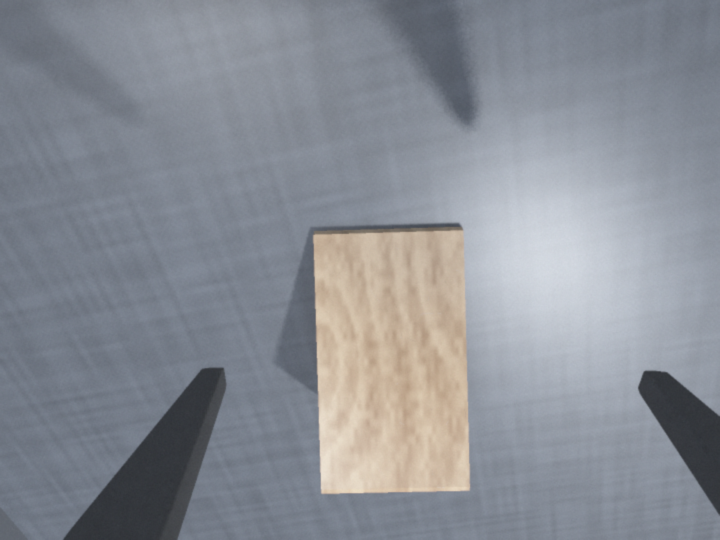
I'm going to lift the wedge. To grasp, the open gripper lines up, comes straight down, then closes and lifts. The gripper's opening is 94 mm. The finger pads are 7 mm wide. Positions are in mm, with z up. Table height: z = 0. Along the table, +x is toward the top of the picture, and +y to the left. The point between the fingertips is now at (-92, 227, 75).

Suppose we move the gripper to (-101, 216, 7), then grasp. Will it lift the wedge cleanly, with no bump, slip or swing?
No.

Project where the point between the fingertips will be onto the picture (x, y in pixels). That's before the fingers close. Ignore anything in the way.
(439, 266)
